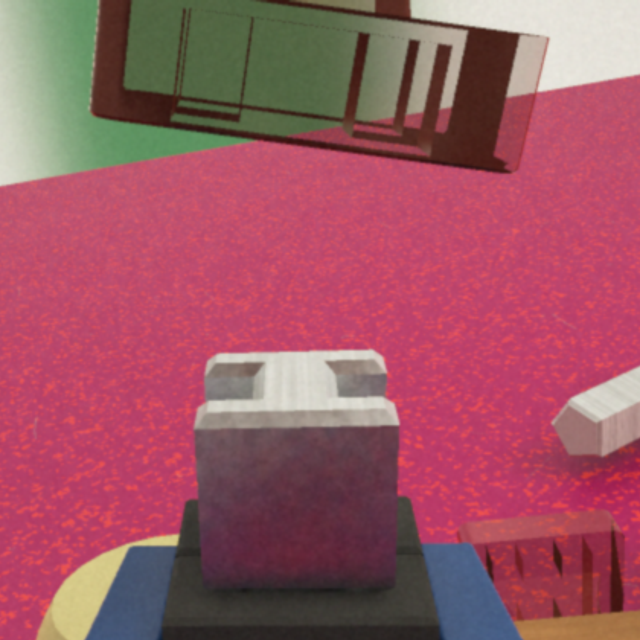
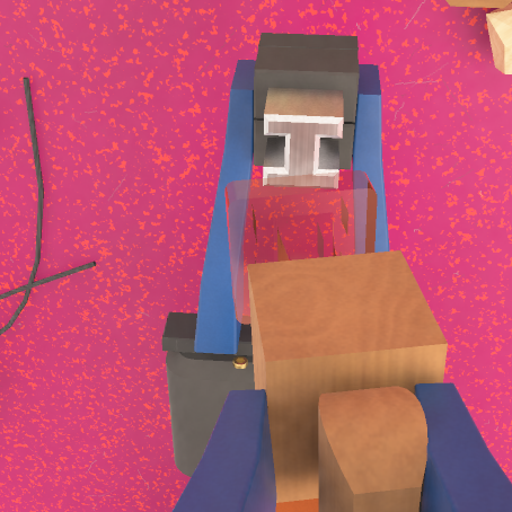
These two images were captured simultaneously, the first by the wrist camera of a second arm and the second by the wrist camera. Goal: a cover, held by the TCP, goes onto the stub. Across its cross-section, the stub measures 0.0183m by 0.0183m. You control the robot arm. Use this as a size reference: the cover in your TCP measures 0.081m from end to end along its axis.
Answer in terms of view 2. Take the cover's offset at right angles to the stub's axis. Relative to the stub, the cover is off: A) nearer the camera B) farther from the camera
B

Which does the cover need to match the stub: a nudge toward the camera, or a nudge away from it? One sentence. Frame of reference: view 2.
It needs a nudge toward the camera.

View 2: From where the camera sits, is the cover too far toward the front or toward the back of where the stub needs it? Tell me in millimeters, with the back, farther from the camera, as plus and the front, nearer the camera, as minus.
+8.0 mm

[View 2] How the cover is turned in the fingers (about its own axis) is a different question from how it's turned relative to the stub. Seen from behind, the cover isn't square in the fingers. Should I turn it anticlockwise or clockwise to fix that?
anticlockwise

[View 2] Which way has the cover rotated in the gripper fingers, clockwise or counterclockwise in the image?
Clockwise

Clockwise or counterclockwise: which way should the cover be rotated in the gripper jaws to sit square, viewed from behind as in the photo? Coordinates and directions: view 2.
Counterclockwise

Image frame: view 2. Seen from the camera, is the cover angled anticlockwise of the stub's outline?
Yes

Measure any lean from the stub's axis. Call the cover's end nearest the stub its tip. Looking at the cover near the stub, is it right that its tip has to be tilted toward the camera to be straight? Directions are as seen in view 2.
Yes

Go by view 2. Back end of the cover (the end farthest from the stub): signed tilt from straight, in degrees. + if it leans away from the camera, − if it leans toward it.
-3°

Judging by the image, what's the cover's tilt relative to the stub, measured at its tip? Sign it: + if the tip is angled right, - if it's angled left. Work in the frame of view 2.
-10°

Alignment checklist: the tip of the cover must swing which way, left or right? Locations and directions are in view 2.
right
